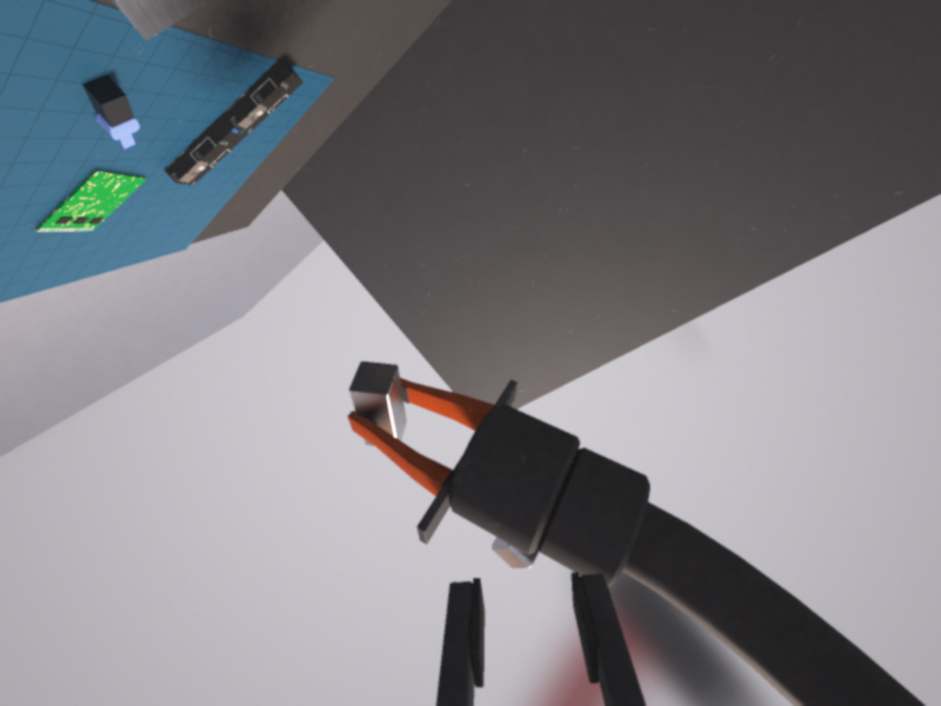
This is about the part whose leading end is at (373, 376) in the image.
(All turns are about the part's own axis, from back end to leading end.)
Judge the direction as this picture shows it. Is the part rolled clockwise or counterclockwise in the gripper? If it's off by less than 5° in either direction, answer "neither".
Counterclockwise
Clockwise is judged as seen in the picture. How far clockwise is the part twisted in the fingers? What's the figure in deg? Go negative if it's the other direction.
-22
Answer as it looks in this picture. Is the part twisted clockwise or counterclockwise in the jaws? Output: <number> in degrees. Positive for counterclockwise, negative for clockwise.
22
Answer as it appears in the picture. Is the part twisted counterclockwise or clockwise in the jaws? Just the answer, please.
Counterclockwise
